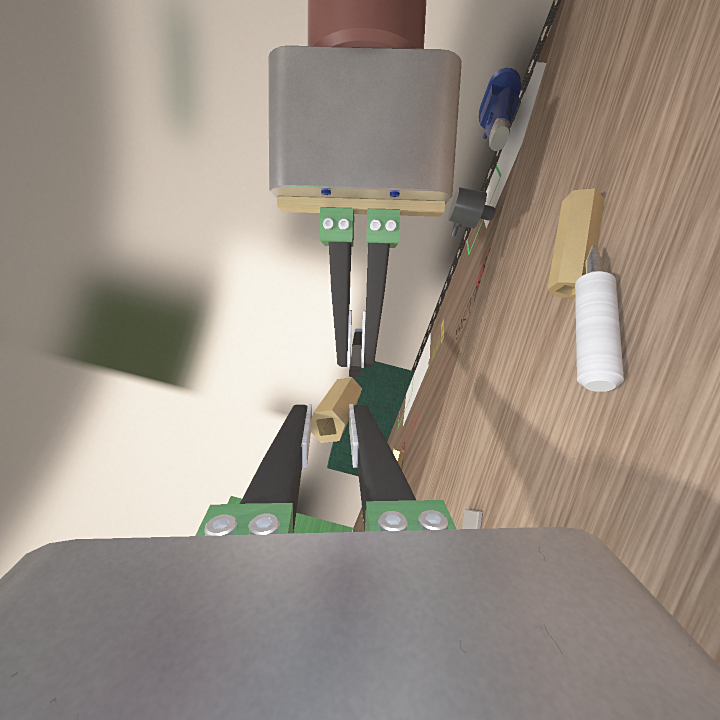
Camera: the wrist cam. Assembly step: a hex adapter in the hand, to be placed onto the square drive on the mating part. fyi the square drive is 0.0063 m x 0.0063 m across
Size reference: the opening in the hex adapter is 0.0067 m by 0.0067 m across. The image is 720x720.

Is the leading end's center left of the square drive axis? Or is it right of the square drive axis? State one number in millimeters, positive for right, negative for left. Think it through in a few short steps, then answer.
Leading end at (347,390), square drive at (355,371)
Gap along the axis ≈ 29.1 mm
Pushed straight on, it lands at (350,371)
Its miss has a component of 4.7 px left
Scale that way ≈ 1.83 px/mm
Offset = 4.7 / 1.83 = 2.6 mm
So: -2.6
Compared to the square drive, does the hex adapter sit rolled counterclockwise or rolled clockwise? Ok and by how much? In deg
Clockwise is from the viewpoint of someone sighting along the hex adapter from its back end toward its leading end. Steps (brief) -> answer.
Across its leading end, its midline runs from (333,392) to (361,388)
Matched to the square drive, that would run from (333,389) to (361,391)
So it's rolled about 13° counterclockwise
So: 13 degrees counterclockwise
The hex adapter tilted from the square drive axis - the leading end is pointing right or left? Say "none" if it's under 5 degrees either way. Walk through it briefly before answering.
Leading end at (347,390)
30 mm back along its center line: (332,416)
If it were straight, that would be at (343,417)
The difference has a component of 11.0 px left
At about 2.54 px/mm, that's 11.0 / 2.54 = 4.3 mm
Its back end leans asin(4.3 / 30) = 8° that way, so its leading end points right
So: right
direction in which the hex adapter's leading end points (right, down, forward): [0.17, -0.27, 0.95]
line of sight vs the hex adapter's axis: 23 degrees
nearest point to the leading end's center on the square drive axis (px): (352,390)
